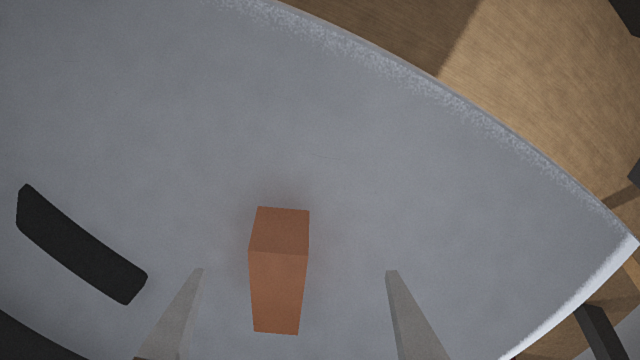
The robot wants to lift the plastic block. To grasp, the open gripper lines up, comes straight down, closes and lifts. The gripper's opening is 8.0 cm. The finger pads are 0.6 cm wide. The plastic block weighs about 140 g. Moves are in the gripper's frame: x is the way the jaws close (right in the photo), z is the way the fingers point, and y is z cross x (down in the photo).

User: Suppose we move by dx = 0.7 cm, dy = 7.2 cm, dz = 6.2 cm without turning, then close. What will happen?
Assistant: A finger hits the plastic block on the way in.
